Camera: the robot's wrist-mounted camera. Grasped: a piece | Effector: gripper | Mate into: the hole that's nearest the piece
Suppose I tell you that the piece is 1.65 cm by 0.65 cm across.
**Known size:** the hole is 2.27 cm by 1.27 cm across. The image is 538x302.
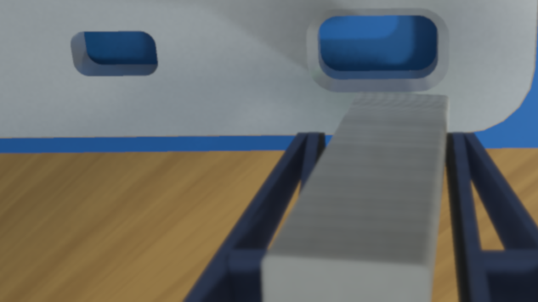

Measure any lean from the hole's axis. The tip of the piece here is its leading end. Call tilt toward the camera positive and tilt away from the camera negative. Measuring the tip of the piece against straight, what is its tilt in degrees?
-6°
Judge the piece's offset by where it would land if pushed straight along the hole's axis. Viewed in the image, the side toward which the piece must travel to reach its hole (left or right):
Left
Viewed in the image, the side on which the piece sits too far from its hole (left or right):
Right
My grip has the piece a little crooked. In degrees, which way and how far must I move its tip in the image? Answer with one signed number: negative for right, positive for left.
7°
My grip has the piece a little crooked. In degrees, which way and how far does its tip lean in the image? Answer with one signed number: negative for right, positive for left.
-7°
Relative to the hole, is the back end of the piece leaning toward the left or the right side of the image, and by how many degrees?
Toward the left side, 7 degrees
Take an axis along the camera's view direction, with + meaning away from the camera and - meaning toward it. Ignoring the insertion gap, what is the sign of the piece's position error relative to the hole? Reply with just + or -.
+
